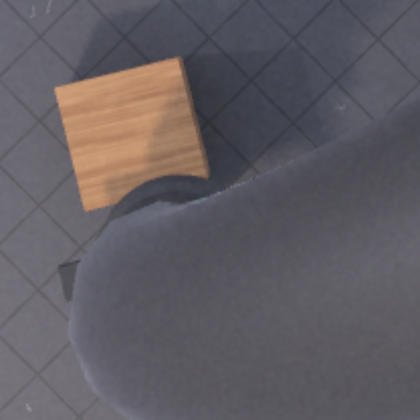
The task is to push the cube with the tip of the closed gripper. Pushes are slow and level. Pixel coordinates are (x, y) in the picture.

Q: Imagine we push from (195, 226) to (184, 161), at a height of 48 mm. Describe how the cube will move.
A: It slides, and turns counterclockwise by about 10° (seen from above).
